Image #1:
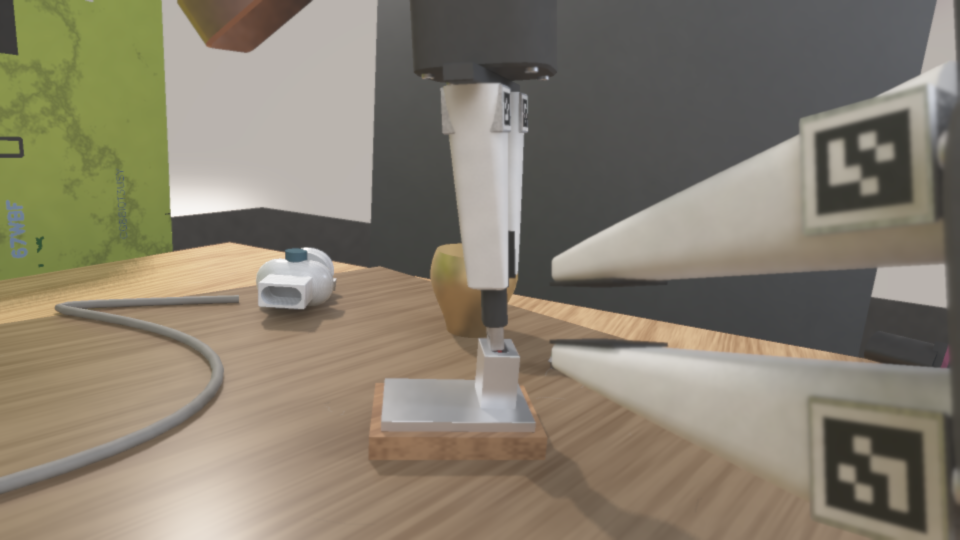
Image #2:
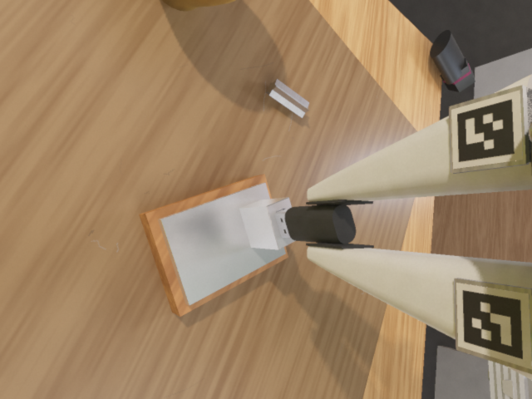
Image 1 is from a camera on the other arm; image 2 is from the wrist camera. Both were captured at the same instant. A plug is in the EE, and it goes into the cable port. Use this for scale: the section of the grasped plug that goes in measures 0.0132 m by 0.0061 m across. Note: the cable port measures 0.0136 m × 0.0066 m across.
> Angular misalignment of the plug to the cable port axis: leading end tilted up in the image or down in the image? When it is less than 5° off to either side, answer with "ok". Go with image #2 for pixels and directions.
ok

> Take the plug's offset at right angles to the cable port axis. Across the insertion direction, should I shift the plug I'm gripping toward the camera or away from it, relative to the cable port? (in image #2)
I should shift it away from the camera.

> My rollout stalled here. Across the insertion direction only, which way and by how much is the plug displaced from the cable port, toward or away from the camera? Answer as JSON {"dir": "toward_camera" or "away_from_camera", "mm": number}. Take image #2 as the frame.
{"dir": "toward_camera", "mm": 1}

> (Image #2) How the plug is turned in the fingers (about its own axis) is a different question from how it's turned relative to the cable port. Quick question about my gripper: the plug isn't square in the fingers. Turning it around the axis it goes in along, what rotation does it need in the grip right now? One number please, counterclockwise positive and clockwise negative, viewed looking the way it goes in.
-20°

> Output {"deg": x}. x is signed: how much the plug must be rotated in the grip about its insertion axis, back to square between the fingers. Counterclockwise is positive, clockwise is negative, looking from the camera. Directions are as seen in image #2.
{"deg": -20}

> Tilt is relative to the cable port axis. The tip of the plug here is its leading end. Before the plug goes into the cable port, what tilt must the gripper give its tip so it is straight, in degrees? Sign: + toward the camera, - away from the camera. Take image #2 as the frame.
+6°

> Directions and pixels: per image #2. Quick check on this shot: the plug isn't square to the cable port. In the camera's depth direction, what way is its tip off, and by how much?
Away from the camera, 6°
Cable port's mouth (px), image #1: [498, 346]
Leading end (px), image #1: [495, 345]
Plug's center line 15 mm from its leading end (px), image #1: [494, 313]
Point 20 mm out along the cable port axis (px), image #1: [502, 304]
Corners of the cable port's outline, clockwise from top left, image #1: [489, 341], [503, 341], [508, 352], [493, 352]
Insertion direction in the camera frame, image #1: [-0.07, 0.97, 0.22]
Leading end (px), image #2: [282, 223]
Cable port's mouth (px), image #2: [284, 222]
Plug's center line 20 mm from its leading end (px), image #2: [307, 223]
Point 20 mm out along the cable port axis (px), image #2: [312, 222]
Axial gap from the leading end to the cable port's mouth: 0 mm
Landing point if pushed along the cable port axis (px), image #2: [282, 223]
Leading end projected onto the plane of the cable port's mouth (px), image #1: [495, 346]
